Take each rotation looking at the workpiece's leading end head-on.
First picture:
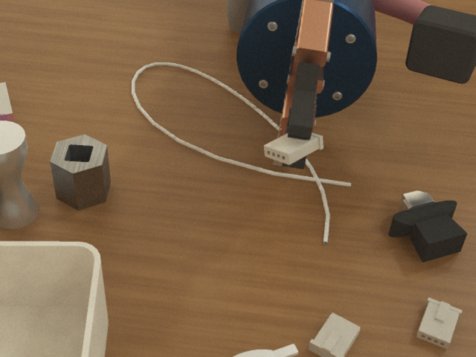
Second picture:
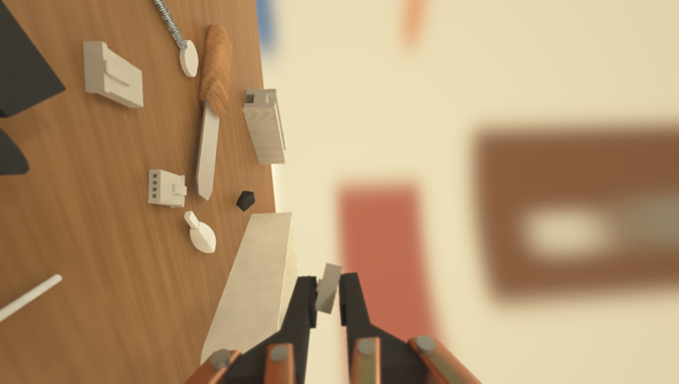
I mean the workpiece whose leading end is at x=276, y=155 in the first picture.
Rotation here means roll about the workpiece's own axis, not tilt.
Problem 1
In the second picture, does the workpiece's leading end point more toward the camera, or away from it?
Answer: Away

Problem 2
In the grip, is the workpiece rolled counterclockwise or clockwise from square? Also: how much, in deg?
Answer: Counterclockwise, 18 degrees
